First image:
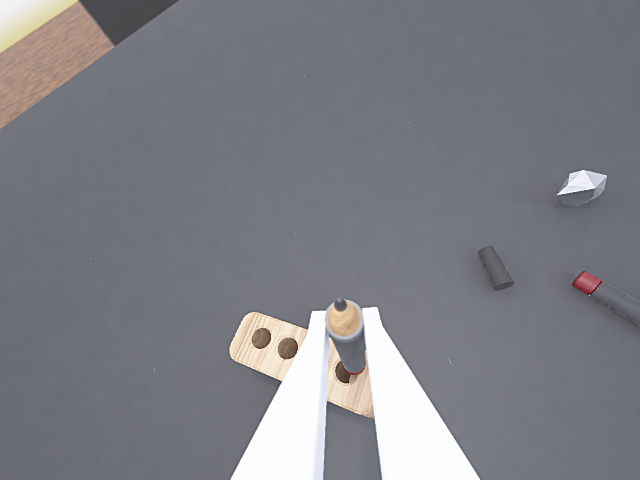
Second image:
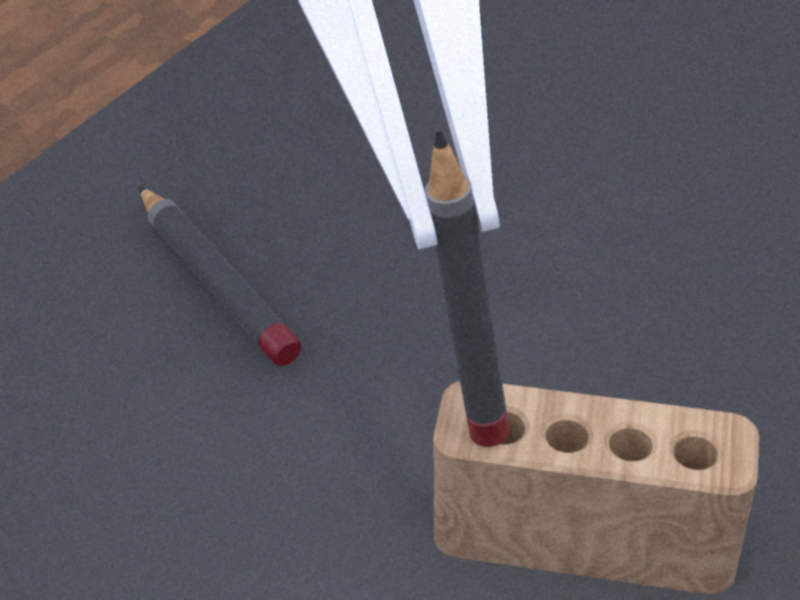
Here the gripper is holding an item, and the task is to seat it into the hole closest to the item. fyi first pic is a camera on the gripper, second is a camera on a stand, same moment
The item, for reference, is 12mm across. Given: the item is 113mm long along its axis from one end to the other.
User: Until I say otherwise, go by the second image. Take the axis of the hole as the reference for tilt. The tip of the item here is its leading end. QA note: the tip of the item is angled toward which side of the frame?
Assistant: Right
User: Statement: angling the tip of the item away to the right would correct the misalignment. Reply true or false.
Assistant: false
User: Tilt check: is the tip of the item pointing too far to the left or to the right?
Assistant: right
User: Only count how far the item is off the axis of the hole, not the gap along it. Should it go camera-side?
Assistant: No.
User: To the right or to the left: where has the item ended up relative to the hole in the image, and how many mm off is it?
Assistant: To the left, 4 mm
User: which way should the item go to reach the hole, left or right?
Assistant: right
